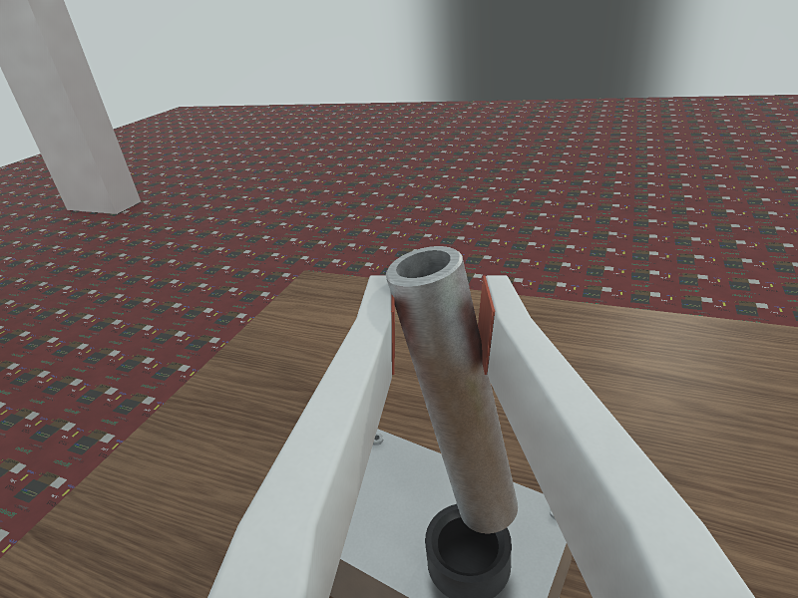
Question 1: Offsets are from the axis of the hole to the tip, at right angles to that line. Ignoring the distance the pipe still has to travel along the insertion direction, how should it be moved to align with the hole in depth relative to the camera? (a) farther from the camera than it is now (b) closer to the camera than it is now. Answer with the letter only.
b
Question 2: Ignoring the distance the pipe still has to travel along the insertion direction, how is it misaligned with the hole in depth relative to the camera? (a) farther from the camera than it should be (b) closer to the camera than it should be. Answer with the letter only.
a
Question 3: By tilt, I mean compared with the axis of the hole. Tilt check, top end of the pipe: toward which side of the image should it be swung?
Right
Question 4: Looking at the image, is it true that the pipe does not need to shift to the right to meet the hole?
Yes
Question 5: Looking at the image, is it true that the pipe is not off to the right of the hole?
No
